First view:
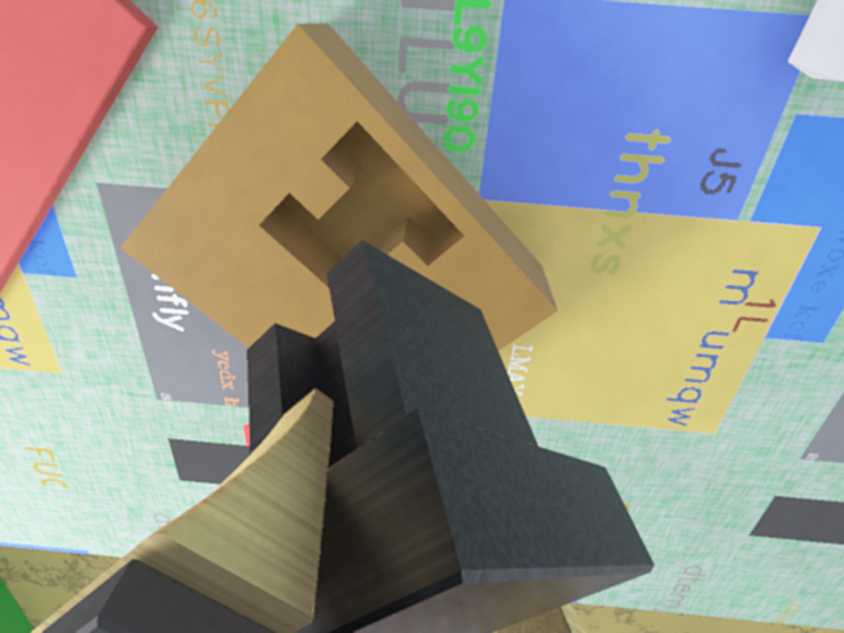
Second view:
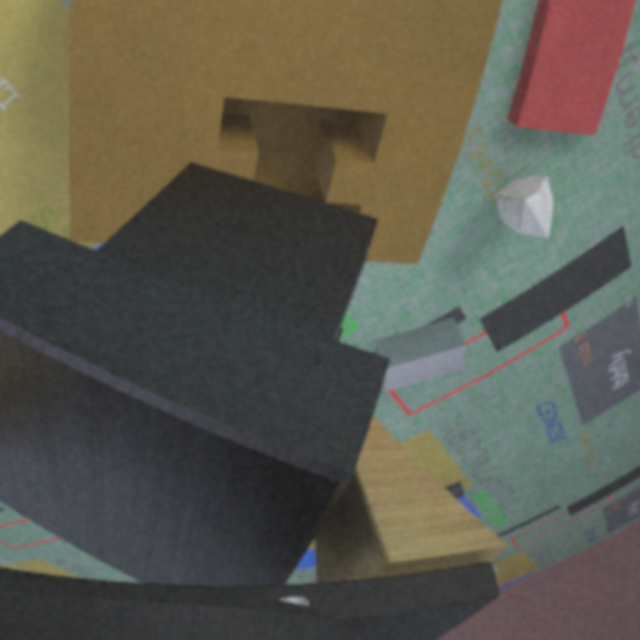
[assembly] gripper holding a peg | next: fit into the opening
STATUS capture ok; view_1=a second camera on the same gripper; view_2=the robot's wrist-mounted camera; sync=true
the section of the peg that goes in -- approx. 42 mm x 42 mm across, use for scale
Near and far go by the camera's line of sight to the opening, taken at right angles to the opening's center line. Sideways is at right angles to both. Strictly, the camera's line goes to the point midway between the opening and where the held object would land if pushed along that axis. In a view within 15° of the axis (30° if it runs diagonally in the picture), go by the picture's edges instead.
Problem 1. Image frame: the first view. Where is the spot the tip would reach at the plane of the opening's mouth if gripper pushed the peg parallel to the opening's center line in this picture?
(387, 258)
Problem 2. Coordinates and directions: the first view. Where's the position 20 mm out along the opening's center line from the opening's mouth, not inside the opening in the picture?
(348, 256)
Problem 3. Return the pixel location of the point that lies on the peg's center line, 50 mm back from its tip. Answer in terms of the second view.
(165, 422)
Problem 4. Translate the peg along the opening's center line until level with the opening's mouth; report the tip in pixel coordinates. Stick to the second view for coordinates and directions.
(251, 173)
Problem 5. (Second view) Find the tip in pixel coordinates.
(268, 265)
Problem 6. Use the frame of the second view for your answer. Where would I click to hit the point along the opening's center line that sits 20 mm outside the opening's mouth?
(305, 219)
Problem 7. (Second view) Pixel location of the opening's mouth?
(293, 178)
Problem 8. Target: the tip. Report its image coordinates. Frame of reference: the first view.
(367, 324)
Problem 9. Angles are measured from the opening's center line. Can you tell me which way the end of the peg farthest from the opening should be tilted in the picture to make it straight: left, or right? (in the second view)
Right
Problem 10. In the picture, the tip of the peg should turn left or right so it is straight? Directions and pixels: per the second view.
left
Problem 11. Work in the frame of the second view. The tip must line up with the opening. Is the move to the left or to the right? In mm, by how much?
Right, 11 mm
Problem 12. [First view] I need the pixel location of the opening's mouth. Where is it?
(360, 230)
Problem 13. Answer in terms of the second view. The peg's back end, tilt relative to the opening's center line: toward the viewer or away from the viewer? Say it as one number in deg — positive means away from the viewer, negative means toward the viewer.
-11
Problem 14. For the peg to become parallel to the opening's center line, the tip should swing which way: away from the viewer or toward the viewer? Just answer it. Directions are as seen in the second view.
Toward
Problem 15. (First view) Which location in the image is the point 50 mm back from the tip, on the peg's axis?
(414, 527)
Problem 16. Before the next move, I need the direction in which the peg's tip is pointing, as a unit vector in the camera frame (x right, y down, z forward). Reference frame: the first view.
[-0.24, -0.75, 0.61]
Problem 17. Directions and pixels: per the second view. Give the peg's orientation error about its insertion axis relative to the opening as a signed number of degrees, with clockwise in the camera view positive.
-2°
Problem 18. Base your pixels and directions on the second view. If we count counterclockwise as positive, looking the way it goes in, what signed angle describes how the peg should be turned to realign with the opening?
-2°
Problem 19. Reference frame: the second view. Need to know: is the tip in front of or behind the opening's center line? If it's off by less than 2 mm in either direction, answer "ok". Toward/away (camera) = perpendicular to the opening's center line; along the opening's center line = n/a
In front
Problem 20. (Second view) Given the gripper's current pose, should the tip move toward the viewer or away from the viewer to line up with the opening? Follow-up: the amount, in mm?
Away, 5 mm
